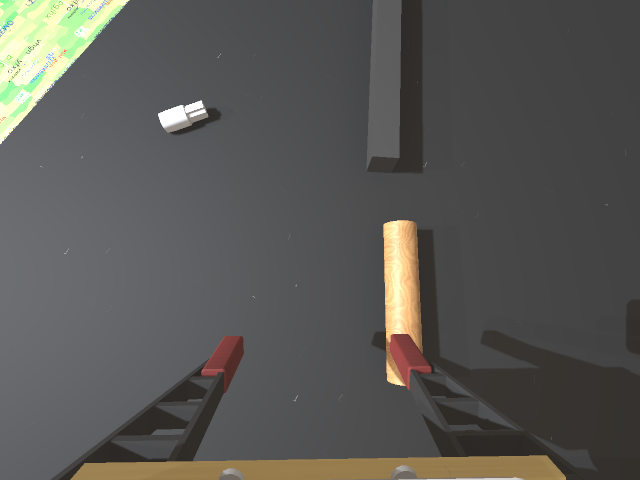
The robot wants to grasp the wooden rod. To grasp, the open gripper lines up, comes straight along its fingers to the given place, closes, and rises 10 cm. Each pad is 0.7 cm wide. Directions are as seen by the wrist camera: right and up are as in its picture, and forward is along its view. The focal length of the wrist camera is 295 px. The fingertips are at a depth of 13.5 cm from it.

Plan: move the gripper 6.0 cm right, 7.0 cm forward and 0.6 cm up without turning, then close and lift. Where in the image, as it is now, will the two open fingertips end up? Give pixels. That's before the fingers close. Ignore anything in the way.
(355, 301) and (451, 300)

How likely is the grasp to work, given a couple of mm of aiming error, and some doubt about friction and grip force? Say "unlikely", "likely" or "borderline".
likely

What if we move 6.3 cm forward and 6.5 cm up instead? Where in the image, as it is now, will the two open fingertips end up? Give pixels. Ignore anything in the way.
(268, 215) and (367, 214)

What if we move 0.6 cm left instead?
(230, 345) and (376, 343)

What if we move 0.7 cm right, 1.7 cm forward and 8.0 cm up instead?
(266, 177) and (396, 177)

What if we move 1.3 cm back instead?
(235, 356) and (397, 354)
